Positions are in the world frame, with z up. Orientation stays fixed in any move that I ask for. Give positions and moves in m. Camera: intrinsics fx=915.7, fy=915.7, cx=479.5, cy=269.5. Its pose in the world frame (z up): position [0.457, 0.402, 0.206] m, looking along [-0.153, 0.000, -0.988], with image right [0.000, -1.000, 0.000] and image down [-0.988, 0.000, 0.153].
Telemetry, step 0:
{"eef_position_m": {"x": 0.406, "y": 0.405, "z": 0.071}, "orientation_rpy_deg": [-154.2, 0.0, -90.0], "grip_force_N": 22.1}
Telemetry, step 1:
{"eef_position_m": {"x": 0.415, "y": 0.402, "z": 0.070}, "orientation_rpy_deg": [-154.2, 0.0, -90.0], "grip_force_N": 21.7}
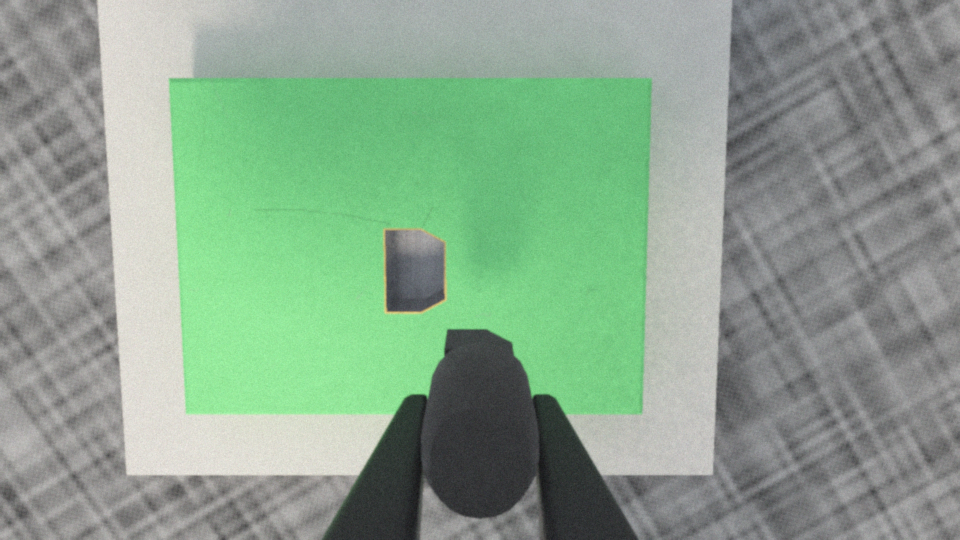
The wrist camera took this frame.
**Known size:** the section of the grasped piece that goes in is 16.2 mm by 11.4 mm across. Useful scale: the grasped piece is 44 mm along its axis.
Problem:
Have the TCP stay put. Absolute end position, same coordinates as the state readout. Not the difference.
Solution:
{"x": 0.415, "y": 0.402, "z": 0.070}
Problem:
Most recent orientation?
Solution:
[-154.2, 0.0, -90.0]
